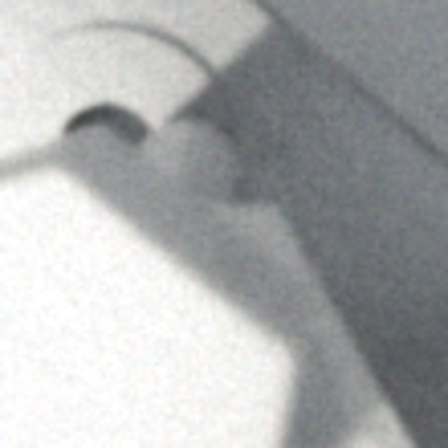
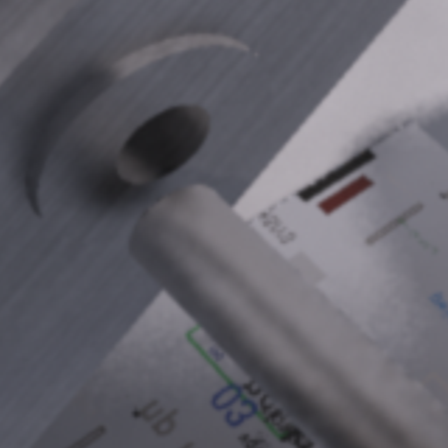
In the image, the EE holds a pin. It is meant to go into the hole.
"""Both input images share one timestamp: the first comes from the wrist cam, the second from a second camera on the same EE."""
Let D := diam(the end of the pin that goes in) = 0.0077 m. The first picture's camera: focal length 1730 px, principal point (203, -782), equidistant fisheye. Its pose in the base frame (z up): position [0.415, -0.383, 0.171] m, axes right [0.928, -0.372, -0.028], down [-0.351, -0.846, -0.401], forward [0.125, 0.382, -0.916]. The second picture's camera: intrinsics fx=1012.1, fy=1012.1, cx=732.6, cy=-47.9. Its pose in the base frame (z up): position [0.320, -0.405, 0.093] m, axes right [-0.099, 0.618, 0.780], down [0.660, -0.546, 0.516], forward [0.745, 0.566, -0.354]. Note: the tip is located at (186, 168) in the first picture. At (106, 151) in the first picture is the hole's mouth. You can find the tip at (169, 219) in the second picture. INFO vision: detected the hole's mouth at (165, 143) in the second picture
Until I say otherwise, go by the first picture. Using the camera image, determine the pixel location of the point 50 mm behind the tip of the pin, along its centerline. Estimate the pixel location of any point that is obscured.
(104, 296)
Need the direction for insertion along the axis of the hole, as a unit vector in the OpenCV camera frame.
[0.03, 0.40, 0.92]
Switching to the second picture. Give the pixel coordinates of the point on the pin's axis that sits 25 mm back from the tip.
(364, 410)
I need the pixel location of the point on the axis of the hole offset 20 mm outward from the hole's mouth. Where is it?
(316, 295)
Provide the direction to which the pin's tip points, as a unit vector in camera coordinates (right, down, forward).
[-0.80, -0.48, 0.37]
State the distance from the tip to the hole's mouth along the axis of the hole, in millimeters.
2.8 mm
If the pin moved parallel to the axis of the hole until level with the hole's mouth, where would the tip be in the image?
(151, 200)
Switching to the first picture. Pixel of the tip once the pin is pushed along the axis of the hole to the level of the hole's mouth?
(187, 164)
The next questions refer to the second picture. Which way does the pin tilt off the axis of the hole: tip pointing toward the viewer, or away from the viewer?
away
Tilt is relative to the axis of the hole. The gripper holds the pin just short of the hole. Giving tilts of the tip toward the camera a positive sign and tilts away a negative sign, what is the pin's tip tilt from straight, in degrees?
-2°
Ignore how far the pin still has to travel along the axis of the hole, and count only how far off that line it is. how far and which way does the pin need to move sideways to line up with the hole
3.7 mm right
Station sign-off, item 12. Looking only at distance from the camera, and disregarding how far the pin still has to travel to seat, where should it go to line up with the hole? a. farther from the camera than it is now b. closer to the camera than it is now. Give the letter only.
b
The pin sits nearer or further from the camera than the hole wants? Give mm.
Further, 5.0 mm.
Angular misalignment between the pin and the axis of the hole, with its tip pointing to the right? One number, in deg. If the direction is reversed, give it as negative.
-1
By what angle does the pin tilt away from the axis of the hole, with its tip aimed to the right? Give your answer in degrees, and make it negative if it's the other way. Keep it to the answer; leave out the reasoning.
-1
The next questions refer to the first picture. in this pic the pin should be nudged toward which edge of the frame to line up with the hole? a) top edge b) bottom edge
a
